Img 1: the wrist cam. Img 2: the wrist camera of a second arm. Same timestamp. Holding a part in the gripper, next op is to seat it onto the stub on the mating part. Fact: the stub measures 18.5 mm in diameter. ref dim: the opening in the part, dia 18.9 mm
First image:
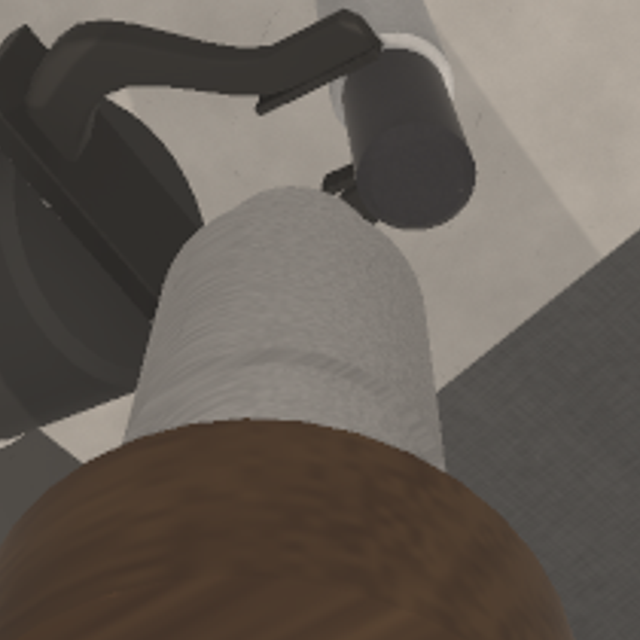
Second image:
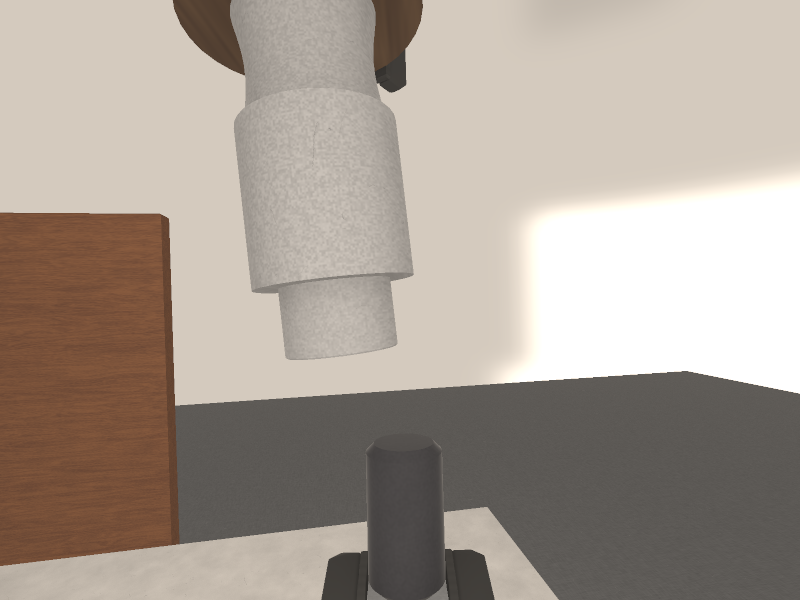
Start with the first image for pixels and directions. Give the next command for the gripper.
Tilt the part's back end 4 deg right and 4 deg farther from the camera, pivoting on its leading end. Move the part 19.2 mm right and 4.2 mm farther from the camera. Then guide it straight on.

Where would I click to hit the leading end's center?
(295, 264)

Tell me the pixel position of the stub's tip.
(418, 183)

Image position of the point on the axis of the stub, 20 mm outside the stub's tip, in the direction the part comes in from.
(437, 254)

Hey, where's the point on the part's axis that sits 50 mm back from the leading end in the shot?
(279, 523)

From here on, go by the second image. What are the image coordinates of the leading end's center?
(342, 350)

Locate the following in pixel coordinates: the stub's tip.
(403, 441)

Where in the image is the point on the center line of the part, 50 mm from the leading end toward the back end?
(315, 113)

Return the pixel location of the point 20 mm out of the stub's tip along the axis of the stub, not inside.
(401, 358)

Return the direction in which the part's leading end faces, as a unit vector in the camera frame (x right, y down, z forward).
[0.12, 0.99, -0.02]

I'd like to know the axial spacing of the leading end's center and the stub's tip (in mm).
23.4 mm

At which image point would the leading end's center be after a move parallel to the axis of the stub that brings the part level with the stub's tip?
(344, 465)

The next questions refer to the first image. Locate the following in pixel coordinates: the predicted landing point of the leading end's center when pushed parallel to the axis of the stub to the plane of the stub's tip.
(289, 180)

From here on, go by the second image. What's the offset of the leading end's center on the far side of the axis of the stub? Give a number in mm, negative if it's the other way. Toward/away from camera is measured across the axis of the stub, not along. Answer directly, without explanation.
-14.7

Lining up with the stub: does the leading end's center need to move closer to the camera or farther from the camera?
Farther
